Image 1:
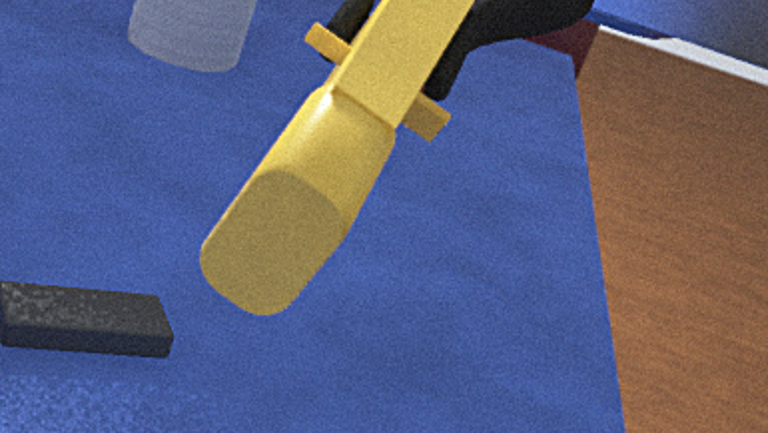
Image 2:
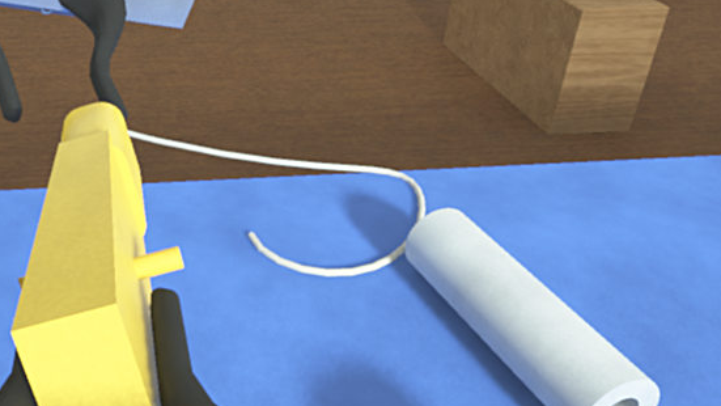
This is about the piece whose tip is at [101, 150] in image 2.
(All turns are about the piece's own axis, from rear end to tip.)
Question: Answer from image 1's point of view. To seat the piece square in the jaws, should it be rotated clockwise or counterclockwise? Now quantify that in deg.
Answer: Counterclockwise, 17°

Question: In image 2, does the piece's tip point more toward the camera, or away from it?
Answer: Away

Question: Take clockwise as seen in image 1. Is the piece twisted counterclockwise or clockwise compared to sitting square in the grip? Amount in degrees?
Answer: Clockwise, 17°

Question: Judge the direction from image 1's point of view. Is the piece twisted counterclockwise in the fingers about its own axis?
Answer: No

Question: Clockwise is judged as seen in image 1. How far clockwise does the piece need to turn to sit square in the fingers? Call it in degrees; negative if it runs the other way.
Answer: -17
